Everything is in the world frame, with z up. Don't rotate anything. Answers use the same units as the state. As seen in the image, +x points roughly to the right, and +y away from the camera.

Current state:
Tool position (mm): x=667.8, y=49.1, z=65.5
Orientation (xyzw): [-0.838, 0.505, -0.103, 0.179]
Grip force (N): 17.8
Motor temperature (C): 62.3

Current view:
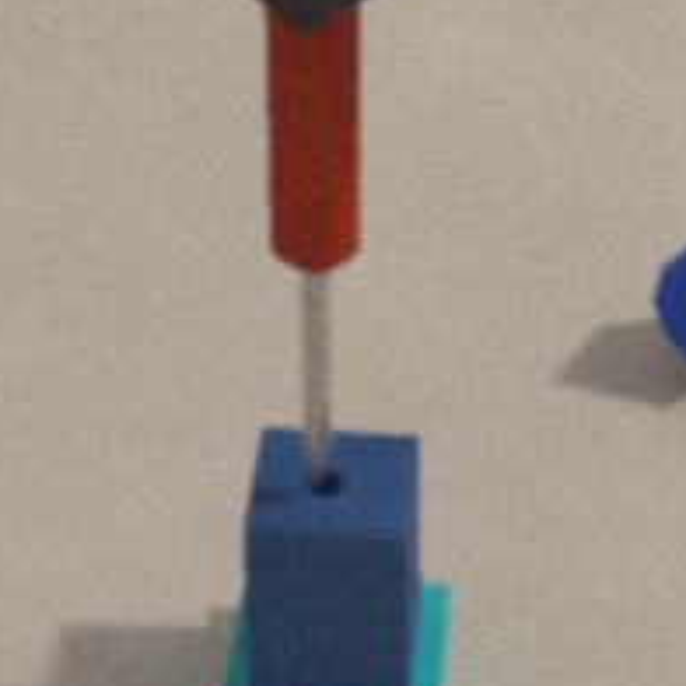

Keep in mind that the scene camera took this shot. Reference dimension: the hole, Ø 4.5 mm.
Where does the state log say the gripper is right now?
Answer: x=667.8, y=49.1, z=65.5

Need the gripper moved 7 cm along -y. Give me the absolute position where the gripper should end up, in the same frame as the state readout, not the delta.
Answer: x=667.8, y=-20.9, z=65.5
